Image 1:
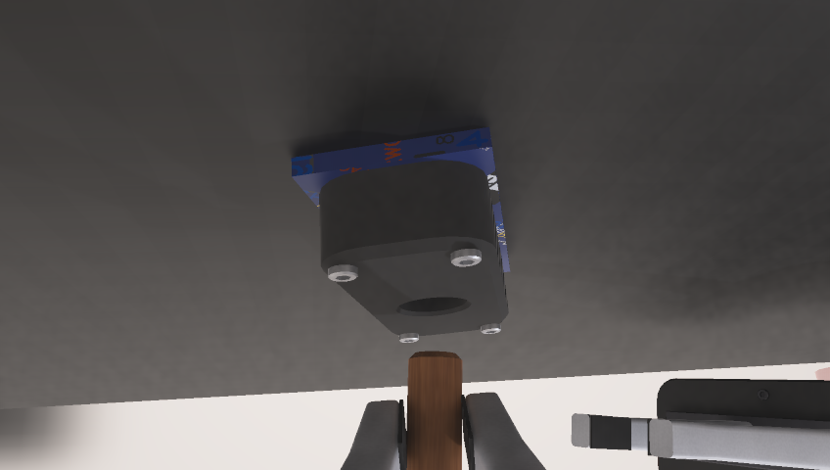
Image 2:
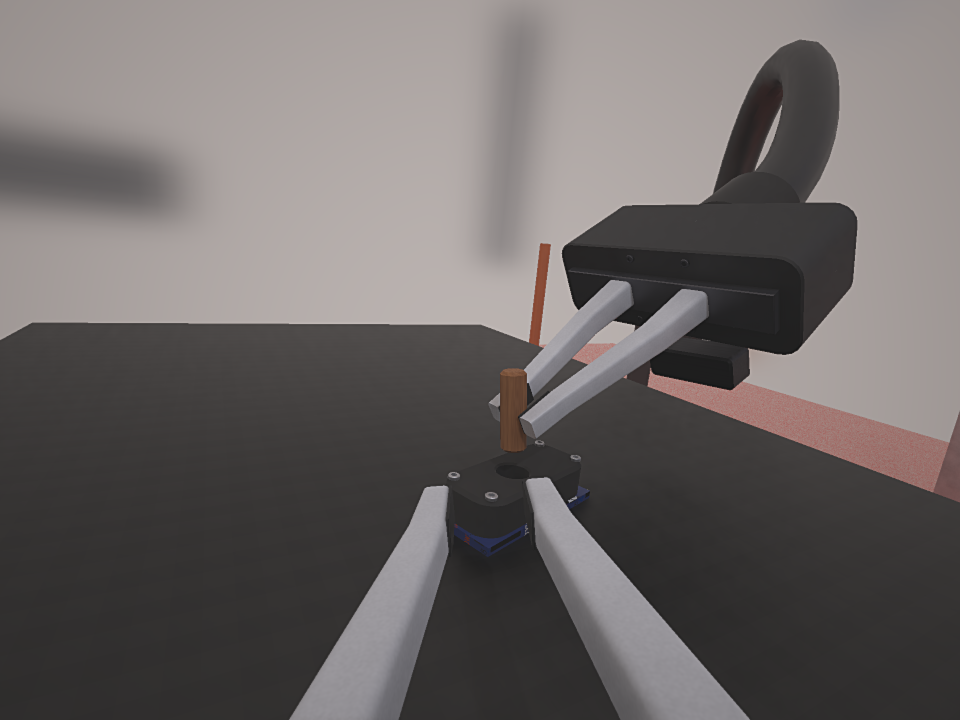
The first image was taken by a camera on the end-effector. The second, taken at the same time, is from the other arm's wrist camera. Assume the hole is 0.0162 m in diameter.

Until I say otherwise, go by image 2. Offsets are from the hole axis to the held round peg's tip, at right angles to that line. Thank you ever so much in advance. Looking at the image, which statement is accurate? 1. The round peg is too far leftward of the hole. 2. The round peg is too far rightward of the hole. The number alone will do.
1
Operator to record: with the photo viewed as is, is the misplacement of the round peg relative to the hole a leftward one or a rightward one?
Leftward
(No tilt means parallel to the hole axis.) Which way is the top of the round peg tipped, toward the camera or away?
away
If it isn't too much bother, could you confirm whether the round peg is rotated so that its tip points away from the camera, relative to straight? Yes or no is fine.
No
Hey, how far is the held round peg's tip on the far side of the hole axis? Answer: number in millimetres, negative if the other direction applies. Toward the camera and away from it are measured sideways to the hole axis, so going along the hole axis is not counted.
0
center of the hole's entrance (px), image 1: (433, 307)
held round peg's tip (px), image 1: (435, 353)
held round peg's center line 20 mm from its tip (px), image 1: (434, 443)
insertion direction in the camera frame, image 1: [-0.07, -0.93, 0.35]
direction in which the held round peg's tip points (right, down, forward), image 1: [0.02, -0.95, 0.30]
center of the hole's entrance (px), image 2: (512, 470)
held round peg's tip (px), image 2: (513, 449)
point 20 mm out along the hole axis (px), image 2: (517, 431)
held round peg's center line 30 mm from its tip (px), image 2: (513, 388)
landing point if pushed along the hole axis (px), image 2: (511, 470)
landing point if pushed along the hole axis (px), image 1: (431, 308)
